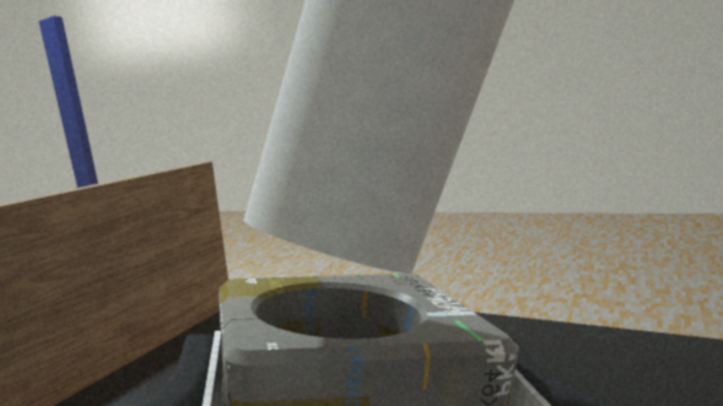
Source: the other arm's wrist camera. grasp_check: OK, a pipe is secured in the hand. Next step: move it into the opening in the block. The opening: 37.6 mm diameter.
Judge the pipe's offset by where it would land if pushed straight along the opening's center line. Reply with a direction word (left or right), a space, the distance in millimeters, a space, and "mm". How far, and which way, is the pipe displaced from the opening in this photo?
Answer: left 3 mm
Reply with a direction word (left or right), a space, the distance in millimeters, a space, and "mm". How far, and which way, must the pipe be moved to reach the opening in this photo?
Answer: right 3 mm
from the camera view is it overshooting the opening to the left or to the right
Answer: to the left
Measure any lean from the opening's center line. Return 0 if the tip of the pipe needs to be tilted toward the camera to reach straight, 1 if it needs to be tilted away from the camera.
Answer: 1
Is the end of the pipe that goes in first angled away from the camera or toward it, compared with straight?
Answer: toward
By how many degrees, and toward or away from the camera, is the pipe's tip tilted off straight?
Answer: 6 degrees, toward the camera.
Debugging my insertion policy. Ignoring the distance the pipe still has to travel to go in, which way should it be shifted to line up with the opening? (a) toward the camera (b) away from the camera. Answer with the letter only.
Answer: b
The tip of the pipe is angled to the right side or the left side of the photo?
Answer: It is angled to the left side.
